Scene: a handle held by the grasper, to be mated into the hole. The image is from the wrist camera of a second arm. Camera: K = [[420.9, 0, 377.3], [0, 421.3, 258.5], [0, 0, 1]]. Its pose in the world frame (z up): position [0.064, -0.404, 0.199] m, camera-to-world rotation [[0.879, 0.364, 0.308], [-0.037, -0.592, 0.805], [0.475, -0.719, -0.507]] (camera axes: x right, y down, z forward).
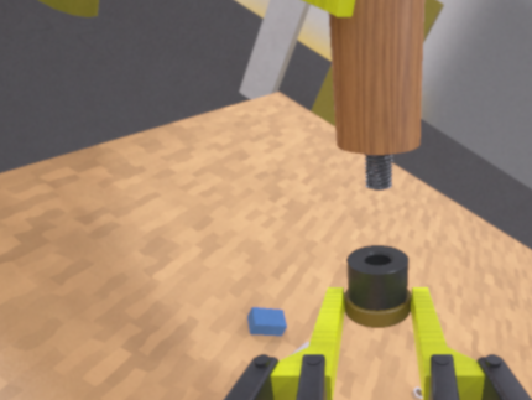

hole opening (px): (377, 258)
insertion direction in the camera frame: [0.00, 0.89, 0.46]
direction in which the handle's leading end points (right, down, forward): [0.01, 0.87, 0.49]
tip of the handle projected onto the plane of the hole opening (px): (378, 259)

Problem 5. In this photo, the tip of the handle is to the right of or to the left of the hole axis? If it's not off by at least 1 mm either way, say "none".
none

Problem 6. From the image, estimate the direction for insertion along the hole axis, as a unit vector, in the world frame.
[0.46, -0.16, -0.87]
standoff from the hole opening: 29.3 mm
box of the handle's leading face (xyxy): [365, 181, 392, 190]
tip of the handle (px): (378, 186)
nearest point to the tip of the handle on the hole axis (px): (377, 185)
